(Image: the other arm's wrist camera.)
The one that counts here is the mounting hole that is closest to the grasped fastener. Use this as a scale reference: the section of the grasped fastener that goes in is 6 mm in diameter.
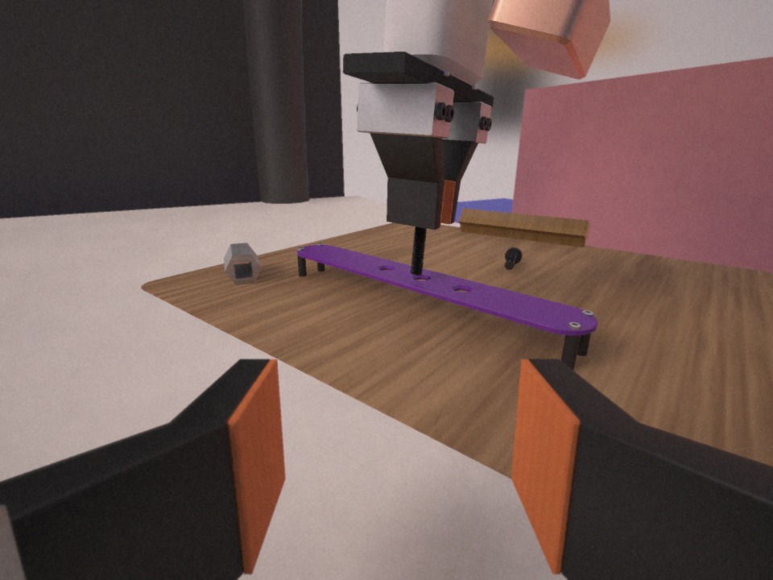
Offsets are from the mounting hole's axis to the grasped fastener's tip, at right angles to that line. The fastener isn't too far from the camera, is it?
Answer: No, it isn't.

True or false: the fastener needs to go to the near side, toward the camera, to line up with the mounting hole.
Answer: False

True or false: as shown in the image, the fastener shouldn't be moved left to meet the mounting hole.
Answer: True

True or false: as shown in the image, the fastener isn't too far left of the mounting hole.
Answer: False

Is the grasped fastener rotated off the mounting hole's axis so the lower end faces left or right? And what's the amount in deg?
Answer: left, 3.8 degrees

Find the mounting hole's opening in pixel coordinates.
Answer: [421, 277]

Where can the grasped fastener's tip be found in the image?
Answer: [416, 273]

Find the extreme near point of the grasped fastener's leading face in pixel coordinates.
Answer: [416, 275]

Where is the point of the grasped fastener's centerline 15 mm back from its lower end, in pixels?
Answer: [419, 243]

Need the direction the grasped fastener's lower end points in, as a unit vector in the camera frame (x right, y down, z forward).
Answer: [-0.07, 0.94, 0.34]

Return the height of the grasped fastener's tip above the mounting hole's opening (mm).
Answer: 3 mm

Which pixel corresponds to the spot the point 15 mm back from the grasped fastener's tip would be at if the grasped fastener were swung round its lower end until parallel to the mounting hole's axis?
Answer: [417, 243]

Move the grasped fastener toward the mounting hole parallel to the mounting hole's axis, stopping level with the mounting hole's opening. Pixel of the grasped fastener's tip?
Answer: [416, 279]

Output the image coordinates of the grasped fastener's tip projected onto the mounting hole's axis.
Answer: [421, 271]
